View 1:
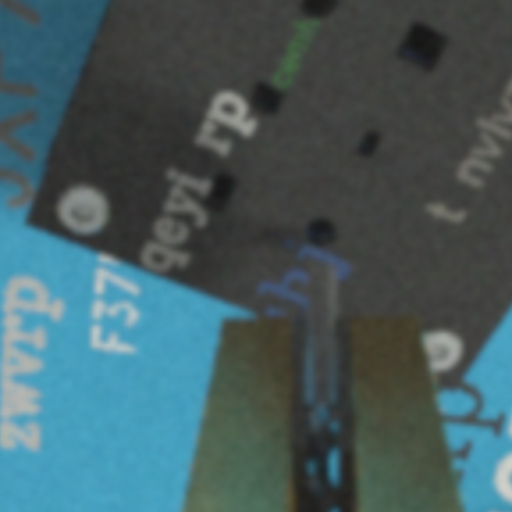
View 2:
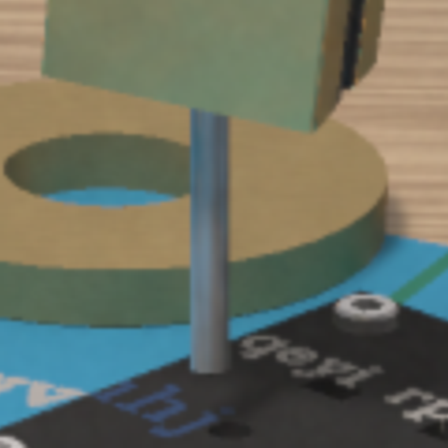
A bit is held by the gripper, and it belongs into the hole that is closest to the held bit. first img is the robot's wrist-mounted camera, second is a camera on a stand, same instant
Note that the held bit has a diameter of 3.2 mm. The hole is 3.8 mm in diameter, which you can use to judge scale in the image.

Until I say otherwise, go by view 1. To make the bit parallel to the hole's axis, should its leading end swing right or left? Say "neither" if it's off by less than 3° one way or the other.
neither
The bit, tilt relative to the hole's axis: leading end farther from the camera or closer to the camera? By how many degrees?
closer, 1°
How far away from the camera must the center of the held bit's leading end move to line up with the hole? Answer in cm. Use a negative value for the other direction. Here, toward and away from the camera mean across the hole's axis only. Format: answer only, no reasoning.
-0.2
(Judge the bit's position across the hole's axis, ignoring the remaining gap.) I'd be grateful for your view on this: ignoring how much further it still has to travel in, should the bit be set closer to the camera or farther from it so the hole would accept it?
closer
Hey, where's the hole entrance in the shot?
(320, 233)
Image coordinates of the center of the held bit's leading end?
(321, 270)
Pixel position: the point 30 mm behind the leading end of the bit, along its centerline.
(322, 445)
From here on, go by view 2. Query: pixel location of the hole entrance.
(230, 428)
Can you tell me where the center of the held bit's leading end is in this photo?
(209, 370)
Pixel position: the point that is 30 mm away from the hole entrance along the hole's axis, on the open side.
(237, 85)
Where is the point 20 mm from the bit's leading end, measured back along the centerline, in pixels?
(209, 140)
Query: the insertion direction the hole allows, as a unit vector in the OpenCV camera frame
[-0.01, 0.94, 0.35]
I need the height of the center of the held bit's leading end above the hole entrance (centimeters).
0.5 cm
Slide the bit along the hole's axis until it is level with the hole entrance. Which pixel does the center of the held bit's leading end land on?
(208, 426)
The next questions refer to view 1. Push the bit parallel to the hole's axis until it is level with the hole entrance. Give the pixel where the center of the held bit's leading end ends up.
(321, 247)
